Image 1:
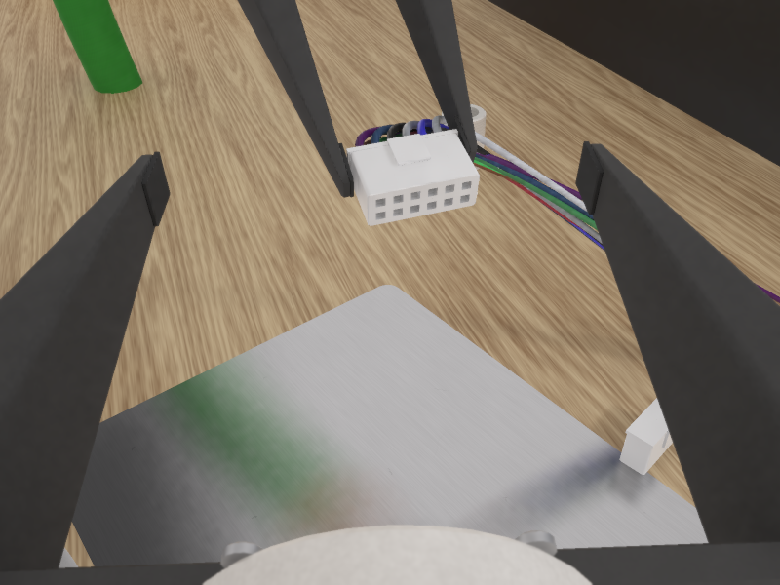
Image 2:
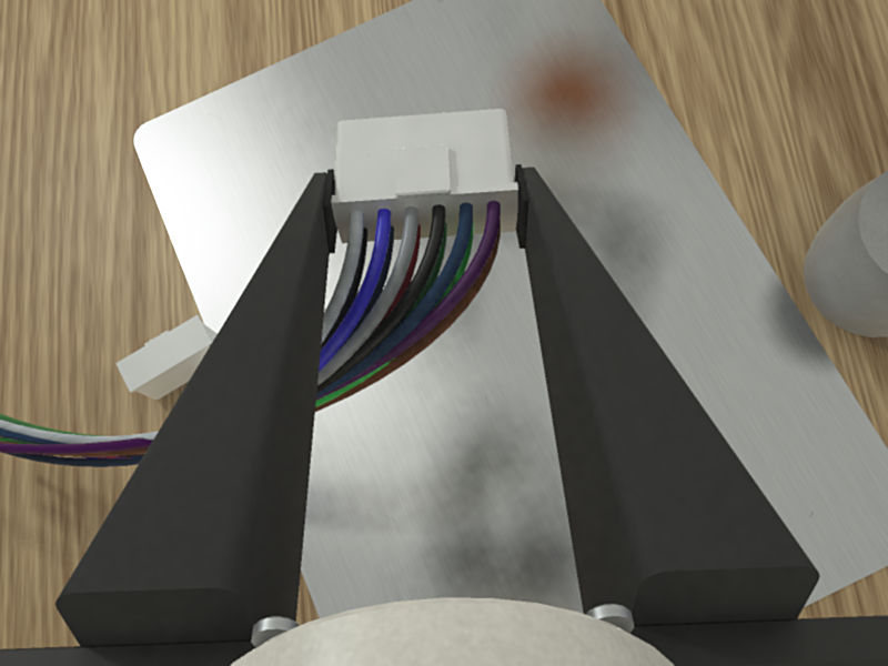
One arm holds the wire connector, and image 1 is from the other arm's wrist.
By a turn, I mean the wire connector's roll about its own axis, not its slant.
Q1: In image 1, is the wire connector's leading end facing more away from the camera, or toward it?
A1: Toward
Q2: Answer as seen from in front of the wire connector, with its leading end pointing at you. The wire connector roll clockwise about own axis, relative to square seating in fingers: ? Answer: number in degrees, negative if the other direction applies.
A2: 4
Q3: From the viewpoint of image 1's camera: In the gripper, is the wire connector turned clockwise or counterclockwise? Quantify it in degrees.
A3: Clockwise, 4°
